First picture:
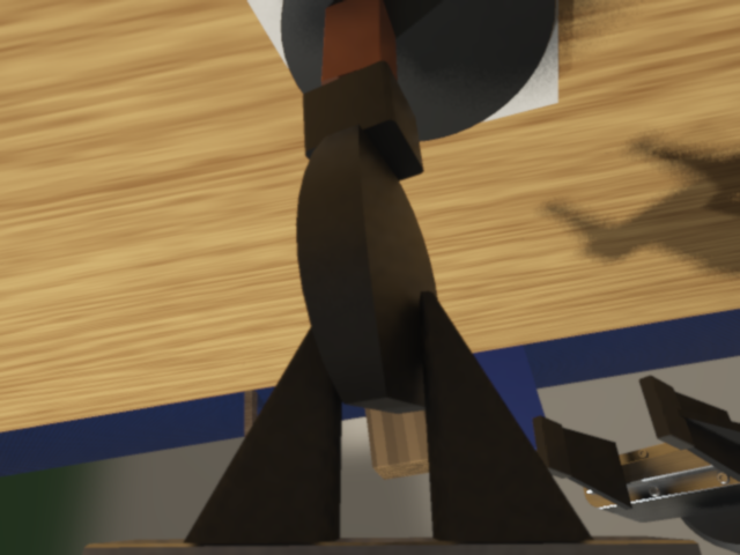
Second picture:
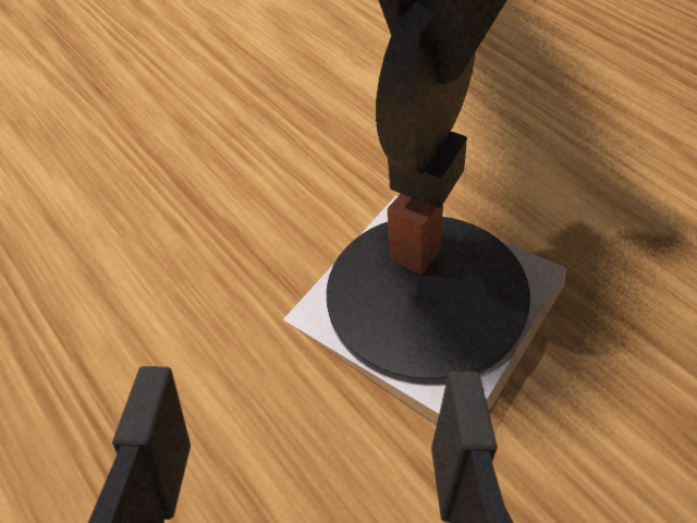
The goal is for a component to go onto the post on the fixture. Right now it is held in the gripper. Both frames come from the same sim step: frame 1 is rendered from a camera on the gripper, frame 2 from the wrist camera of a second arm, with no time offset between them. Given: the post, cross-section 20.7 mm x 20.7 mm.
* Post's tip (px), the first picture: [361, 97]
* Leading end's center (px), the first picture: [361, 107]
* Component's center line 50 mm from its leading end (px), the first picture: [376, 253]
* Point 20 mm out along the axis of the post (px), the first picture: [361, 142]
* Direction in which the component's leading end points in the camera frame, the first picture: [-0.09, -0.92, 0.39]
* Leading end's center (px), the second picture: [427, 178]
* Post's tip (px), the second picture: [415, 204]
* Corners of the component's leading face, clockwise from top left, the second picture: [414, 150], [465, 168], [440, 209], [388, 189]
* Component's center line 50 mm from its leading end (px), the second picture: [427, 96]
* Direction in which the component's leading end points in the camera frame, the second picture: [0.11, 0.54, 0.83]
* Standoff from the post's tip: 12.6 mm
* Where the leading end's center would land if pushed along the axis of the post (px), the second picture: [426, 197]
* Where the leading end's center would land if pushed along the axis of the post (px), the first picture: [361, 79]

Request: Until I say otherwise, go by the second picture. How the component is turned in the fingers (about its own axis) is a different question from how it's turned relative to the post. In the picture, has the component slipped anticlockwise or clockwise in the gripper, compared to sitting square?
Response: anticlockwise

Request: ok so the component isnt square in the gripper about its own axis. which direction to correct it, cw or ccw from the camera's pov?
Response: cw

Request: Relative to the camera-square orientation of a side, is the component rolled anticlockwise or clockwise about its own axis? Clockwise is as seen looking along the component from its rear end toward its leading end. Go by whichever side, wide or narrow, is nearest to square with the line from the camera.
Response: Clockwise

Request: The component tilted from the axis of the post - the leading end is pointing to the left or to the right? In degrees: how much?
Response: Right, 1°

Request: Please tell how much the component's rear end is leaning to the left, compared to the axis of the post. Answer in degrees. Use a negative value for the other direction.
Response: 1

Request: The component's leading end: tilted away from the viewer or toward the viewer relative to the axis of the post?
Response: Away

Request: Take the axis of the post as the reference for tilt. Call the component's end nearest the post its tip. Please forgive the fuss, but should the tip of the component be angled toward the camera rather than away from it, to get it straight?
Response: Yes

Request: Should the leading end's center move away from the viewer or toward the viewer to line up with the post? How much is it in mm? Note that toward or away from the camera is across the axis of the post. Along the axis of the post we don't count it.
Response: Toward, 4.4 mm

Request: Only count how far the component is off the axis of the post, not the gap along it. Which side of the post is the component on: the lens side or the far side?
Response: the far side

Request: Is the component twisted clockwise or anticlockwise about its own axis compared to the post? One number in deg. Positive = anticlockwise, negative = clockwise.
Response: 4

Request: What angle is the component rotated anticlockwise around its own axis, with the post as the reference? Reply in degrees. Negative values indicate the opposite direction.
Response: 4

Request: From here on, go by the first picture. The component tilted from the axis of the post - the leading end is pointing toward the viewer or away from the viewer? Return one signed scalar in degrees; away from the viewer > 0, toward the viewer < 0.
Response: -4

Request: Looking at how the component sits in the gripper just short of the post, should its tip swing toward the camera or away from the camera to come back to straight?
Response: Its tip should swing 4° away from the camera.
